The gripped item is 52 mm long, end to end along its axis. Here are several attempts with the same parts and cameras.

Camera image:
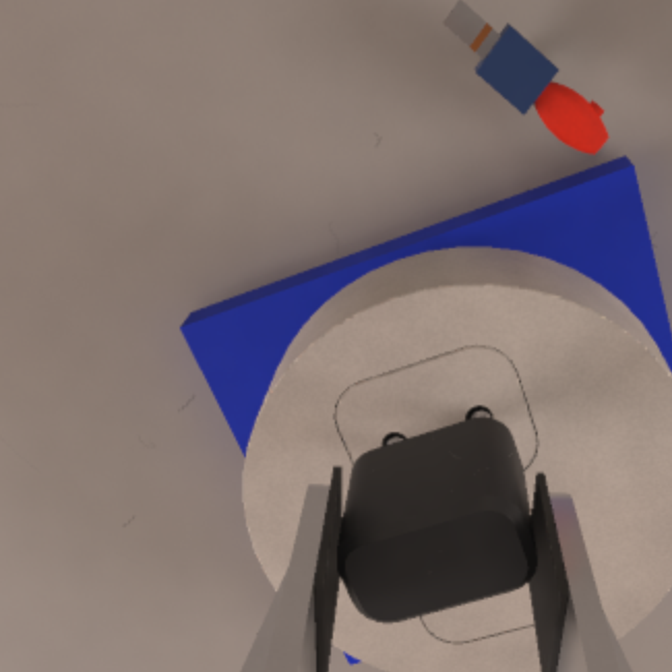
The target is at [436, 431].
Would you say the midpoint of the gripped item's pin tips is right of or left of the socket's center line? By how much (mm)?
Right, 0.4 mm
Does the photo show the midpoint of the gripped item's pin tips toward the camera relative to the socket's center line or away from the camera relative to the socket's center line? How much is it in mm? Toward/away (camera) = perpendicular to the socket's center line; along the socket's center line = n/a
0.0 mm
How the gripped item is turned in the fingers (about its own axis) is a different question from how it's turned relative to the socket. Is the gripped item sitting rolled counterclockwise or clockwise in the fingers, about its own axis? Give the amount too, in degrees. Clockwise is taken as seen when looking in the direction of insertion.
Counterclockwise, 22°
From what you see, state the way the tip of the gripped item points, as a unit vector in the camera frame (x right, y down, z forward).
[0.04, -0.52, 0.86]

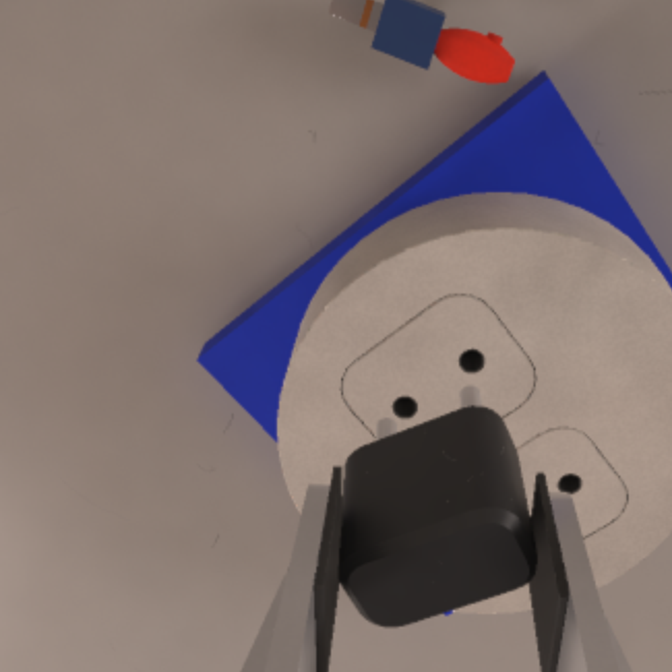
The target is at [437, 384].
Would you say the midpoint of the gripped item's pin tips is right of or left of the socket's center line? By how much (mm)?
Left, 2.3 mm
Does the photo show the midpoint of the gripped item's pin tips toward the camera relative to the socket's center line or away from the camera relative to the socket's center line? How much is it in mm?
Toward, 2.7 mm
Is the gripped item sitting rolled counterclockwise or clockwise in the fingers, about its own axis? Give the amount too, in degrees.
Counterclockwise, 25°
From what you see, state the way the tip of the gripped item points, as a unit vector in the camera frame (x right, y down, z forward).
[-0.02, -0.64, 0.77]

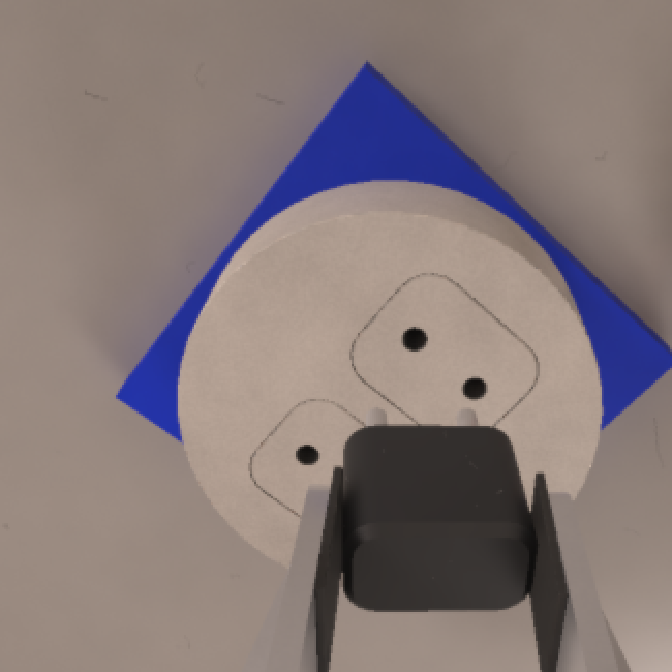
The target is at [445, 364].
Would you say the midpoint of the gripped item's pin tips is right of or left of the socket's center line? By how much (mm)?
Left, 5.7 mm
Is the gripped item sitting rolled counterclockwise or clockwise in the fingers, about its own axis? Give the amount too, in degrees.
0°
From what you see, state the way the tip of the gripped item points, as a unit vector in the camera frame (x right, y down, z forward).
[-0.05, -0.60, 0.80]

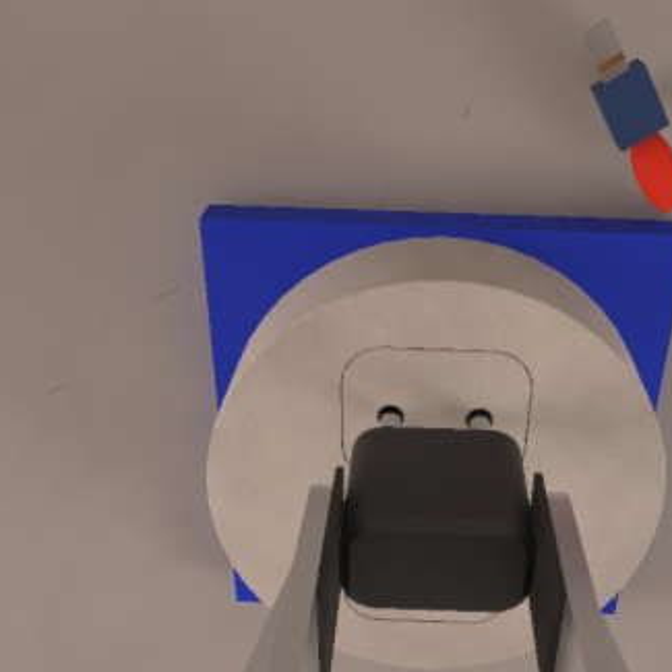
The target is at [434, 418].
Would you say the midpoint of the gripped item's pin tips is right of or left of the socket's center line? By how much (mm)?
0.0 mm
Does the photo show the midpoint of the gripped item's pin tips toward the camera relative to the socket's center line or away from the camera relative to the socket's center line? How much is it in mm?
0.0 mm
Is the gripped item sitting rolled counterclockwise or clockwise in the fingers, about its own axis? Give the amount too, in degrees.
0°
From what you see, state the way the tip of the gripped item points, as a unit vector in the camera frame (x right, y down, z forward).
[0.02, -0.57, 0.82]

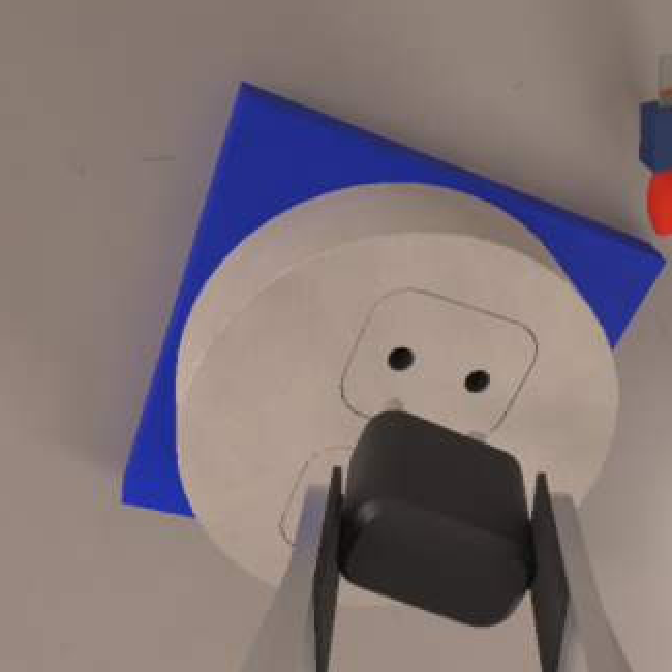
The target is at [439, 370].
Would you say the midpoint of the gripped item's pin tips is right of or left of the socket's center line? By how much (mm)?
Left, 5.1 mm
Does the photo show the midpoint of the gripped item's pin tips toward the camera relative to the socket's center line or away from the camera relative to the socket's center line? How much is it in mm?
Away, 3.3 mm
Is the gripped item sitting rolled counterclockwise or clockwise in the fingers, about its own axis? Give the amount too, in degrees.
Clockwise, 22°
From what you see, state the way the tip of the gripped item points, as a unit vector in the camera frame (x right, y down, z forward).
[0.02, -0.57, 0.82]

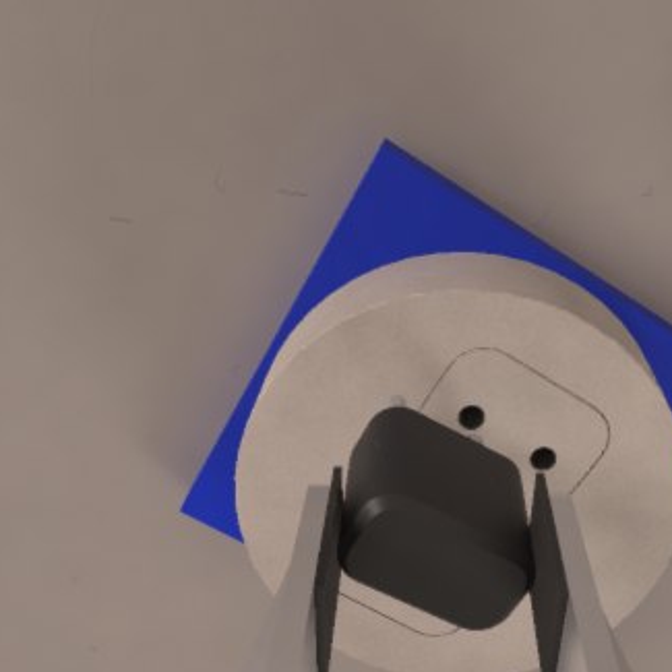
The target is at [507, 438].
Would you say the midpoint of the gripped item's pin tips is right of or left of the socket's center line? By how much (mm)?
Left, 15.4 mm
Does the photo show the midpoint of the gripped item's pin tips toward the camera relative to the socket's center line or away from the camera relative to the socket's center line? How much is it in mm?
Toward, 7.2 mm
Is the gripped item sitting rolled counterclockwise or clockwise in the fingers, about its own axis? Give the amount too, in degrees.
Clockwise, 28°
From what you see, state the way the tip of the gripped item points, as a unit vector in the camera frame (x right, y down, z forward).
[0.02, -0.57, 0.82]

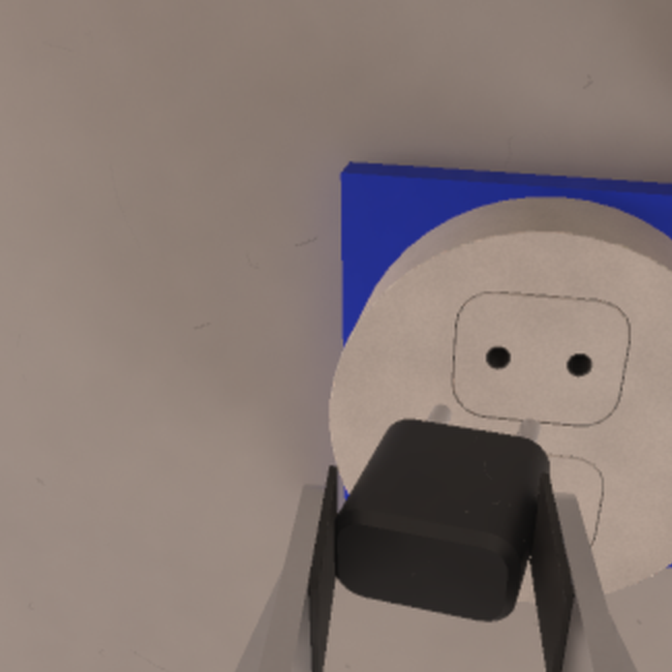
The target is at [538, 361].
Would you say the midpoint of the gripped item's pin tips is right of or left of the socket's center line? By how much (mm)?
Left, 9.9 mm
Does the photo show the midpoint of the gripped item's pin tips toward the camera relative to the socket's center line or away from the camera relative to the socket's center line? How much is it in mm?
Away, 0.9 mm
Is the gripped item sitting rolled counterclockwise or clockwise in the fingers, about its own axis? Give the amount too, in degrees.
Counterclockwise, 1°
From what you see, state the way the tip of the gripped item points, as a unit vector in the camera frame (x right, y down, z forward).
[0.28, -0.58, 0.77]

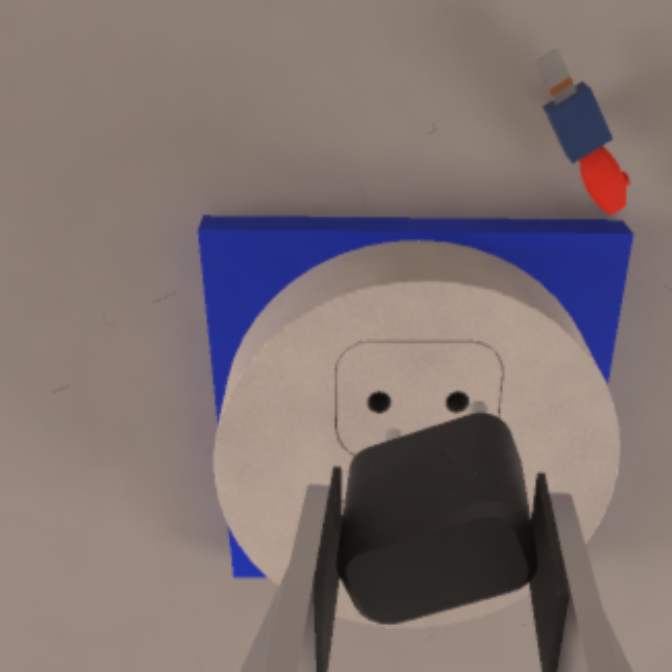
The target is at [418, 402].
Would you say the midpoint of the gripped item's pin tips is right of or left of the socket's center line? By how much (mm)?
Right, 3.0 mm
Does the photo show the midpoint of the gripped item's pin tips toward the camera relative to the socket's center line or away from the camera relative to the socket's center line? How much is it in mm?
Toward, 9.0 mm
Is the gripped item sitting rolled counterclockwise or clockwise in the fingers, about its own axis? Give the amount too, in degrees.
Counterclockwise, 22°
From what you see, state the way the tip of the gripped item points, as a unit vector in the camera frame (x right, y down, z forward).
[0.02, -0.57, 0.82]
